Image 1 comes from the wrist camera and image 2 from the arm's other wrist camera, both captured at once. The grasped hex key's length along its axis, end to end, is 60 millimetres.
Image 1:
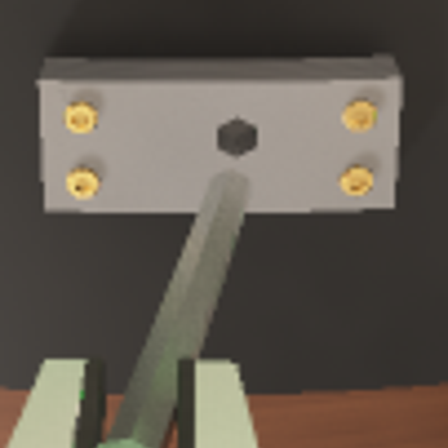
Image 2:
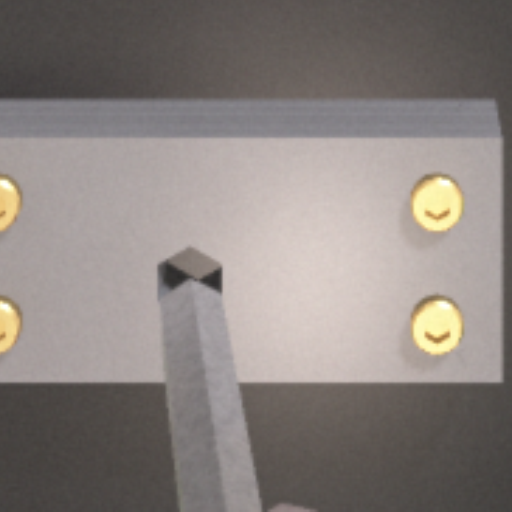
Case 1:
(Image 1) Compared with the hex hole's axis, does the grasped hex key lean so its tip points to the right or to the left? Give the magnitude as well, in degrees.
Right, 11 degrees
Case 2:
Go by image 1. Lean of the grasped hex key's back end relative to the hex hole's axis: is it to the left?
Yes
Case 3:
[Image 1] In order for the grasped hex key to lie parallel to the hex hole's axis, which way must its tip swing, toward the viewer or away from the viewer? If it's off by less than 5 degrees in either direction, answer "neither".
neither
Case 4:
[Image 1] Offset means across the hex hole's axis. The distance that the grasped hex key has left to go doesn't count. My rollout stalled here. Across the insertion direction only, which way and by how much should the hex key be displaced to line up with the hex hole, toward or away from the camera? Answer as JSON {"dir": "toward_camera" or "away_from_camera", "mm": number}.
{"dir": "toward_camera", "mm": 2}
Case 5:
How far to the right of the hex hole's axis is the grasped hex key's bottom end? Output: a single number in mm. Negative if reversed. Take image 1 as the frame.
-1
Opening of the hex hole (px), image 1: [237, 137]
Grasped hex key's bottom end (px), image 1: [231, 185]
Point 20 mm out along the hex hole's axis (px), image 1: [243, 211]
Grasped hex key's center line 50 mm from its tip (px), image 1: [141, 432]
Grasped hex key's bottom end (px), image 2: [190, 311]
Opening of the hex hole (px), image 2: [190, 283]
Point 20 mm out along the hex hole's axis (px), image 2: [159, 425]
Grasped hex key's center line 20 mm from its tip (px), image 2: [214, 470]
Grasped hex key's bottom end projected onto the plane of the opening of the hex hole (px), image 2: [202, 254]
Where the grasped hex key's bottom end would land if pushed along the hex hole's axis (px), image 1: [229, 153]
